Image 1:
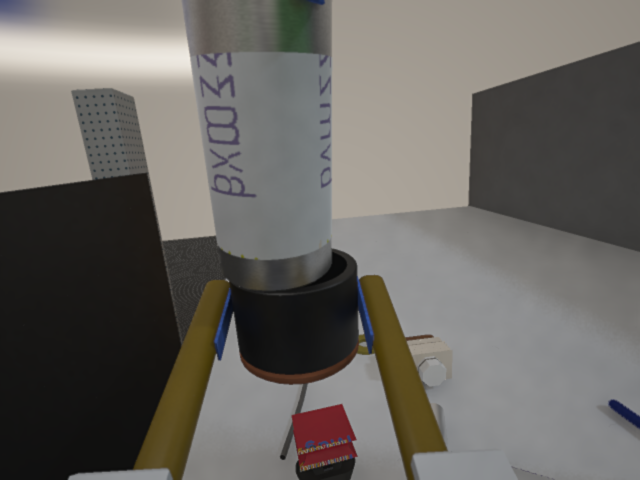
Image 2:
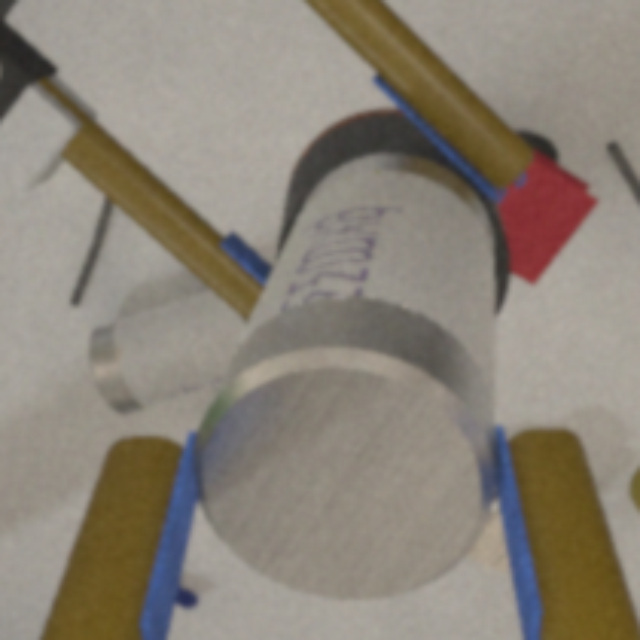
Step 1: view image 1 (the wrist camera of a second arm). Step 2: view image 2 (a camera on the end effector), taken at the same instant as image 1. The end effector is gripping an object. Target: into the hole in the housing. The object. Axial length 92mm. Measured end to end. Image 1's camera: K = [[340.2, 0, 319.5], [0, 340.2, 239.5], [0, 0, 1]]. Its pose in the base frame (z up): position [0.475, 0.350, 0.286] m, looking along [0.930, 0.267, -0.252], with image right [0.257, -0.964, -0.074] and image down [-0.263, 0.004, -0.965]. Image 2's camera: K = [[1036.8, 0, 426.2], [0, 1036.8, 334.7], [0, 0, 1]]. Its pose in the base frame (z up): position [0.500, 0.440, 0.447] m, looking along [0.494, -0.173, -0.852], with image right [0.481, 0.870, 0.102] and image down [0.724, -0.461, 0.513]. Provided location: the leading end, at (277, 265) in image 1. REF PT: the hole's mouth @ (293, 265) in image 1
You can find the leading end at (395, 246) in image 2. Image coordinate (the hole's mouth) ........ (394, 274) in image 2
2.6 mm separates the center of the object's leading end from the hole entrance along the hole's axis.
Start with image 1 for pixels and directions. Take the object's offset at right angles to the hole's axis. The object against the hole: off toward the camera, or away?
toward the camera
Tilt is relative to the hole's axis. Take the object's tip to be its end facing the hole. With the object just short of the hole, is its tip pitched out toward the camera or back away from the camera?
Back away from the camera
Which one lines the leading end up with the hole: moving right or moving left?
right
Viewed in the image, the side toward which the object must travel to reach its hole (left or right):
Right
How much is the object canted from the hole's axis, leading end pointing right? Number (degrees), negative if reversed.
-1
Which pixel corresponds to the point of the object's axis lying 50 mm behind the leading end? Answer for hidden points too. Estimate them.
(268, 135)
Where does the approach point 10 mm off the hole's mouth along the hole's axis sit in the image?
(291, 242)
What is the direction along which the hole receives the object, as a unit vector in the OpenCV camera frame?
[0.05, 0.95, 0.30]
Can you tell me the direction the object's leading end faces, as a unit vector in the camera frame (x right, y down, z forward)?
[0.01, 0.91, 0.41]
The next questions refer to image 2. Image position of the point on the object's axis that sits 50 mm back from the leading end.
(371, 352)
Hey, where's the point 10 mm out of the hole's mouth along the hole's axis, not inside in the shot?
(395, 295)
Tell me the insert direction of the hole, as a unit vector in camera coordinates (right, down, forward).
[-0.05, -0.50, 0.86]
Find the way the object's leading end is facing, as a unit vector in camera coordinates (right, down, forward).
[0.06, -0.45, 0.89]
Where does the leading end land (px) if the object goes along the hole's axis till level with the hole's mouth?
(394, 242)
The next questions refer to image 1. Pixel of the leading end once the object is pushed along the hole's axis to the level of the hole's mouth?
(278, 271)
